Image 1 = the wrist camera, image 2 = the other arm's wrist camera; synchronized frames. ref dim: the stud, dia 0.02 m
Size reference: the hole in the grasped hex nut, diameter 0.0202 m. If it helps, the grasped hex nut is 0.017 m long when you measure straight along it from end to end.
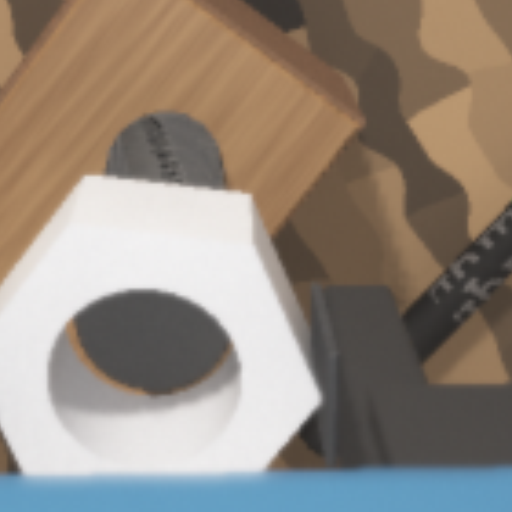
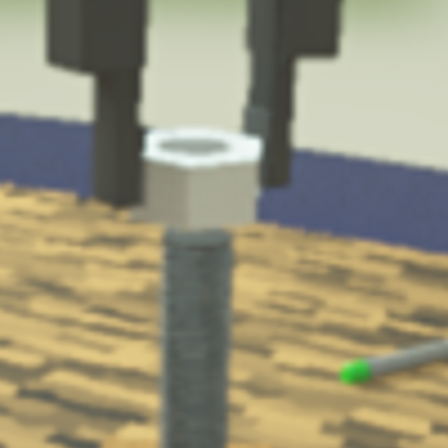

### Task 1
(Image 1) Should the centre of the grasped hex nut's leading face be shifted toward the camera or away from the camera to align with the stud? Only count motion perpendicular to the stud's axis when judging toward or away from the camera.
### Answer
Away
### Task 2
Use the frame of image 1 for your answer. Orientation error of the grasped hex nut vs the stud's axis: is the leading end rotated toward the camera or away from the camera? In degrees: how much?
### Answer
Toward, 2 deg
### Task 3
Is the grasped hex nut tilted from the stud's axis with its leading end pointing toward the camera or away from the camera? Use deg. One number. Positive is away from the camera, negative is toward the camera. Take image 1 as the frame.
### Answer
-2
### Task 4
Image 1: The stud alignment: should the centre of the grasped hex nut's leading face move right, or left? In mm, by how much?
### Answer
Right, 0.3 mm
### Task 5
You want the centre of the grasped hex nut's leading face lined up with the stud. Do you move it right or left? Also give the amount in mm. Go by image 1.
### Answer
Right, 0.3 mm
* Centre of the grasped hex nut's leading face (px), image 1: (152, 315)
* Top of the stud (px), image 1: (154, 318)
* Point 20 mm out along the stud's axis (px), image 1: (149, 386)
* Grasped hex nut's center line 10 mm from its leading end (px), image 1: (147, 351)
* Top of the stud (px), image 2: (198, 234)
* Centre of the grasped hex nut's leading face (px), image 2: (193, 209)
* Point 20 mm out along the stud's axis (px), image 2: (200, 158)
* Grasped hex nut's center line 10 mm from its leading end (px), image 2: (194, 172)
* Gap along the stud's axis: 5.9 mm
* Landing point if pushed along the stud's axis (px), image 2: (192, 231)
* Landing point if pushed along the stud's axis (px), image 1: (153, 298)
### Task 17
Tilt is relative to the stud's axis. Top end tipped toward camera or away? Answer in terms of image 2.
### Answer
toward
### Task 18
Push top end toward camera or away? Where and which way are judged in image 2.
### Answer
away
